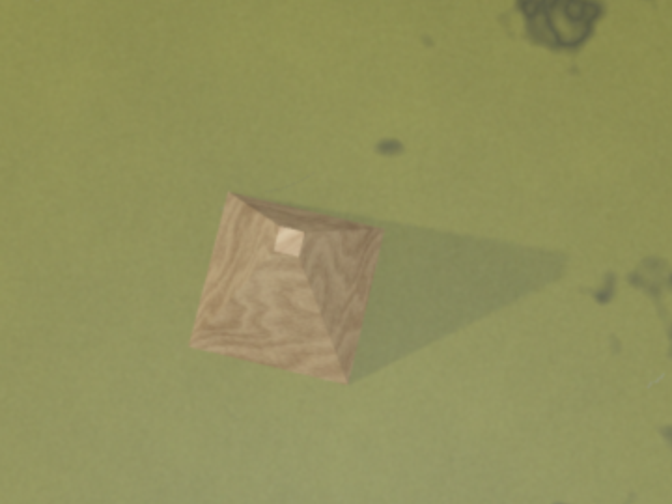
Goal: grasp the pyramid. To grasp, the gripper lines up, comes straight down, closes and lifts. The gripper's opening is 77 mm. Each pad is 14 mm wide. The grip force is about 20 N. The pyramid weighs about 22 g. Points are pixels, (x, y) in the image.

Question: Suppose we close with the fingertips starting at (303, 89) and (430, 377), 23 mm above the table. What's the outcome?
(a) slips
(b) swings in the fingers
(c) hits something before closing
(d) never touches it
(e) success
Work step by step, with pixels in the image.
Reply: Way in: clear.
The fingers overlap it by 9 mm from their tips.
They meet a corner or a slope.
That's too steep for friction to hold.
Answer: a
